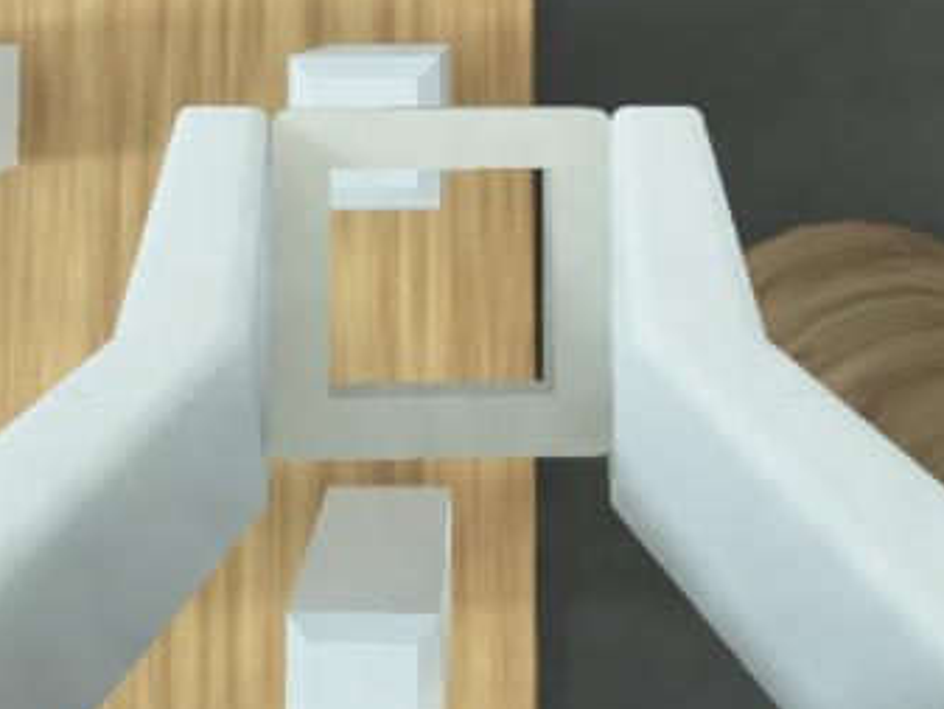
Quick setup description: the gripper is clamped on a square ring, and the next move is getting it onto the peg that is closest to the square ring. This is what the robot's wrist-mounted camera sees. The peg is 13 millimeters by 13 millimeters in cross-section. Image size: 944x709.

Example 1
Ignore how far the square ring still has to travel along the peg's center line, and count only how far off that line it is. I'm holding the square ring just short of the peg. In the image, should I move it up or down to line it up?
up
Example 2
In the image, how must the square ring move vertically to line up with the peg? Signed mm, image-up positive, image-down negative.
+6.0 mm
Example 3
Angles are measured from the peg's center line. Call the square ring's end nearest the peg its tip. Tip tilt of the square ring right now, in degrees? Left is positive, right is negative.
+5°
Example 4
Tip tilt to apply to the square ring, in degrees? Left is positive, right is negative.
-5°
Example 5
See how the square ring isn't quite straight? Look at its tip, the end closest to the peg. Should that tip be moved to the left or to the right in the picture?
Right
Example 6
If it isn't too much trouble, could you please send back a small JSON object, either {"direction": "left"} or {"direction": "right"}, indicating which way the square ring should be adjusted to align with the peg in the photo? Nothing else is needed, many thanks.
{"direction": "left"}
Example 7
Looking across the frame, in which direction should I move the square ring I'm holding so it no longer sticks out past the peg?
To the left.
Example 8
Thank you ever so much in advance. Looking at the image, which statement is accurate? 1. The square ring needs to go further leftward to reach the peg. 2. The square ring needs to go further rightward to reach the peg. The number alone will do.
1
